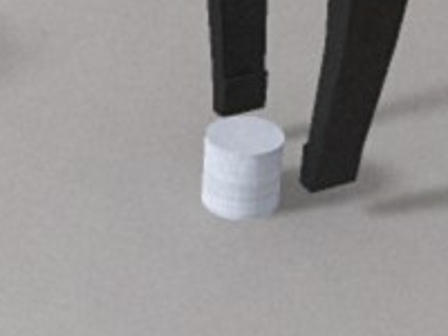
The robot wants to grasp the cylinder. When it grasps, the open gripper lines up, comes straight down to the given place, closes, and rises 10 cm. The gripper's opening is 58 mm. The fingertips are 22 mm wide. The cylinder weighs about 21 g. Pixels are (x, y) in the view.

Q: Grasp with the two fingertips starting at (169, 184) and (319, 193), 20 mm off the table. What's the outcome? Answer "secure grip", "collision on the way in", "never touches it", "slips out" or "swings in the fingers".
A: slips out
